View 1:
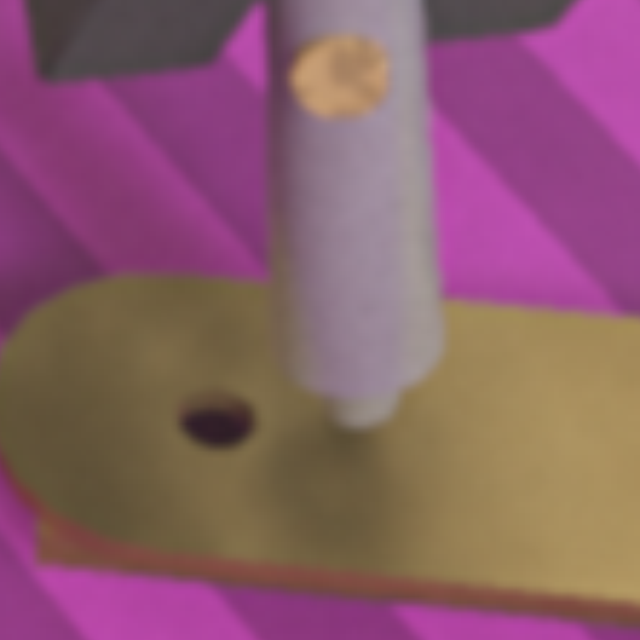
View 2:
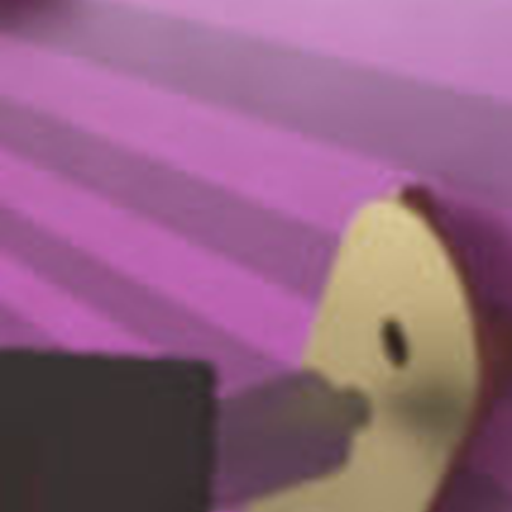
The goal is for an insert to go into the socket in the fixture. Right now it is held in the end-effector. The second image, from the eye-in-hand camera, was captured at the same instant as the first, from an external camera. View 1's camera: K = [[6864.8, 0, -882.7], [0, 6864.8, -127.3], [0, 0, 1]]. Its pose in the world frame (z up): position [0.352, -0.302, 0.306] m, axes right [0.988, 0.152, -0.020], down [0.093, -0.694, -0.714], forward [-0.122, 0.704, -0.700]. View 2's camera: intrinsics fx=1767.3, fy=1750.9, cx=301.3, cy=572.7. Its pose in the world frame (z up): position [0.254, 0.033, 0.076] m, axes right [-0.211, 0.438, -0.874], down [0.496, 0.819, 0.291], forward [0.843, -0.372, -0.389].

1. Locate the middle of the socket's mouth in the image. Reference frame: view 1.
(217, 419)
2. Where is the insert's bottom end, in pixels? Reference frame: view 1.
(358, 402)
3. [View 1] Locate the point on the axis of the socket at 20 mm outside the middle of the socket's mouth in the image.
(250, 183)
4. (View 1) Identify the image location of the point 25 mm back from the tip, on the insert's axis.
(344, 61)
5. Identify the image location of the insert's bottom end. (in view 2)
(356, 407)
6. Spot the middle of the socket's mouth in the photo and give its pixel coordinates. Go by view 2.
(394, 342)
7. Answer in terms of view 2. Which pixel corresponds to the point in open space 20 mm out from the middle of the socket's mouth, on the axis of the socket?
(182, 401)
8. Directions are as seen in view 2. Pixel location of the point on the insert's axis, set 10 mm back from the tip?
(268, 438)
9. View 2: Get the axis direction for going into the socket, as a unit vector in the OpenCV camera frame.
[0.87, -0.29, 0.39]
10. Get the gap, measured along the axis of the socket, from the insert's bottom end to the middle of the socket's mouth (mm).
1.9 mm
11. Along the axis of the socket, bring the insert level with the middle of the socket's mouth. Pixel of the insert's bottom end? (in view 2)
(375, 402)
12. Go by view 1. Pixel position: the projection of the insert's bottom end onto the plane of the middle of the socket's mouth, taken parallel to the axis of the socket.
(355, 424)
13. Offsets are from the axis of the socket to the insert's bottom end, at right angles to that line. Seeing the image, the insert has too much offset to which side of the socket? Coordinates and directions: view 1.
The right
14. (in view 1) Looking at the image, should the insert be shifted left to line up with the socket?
Yes
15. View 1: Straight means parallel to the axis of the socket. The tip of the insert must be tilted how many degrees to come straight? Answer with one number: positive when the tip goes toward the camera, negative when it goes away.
-7°
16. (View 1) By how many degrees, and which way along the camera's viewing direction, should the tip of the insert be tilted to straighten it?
7° away from the camera
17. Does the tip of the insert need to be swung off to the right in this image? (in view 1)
No.
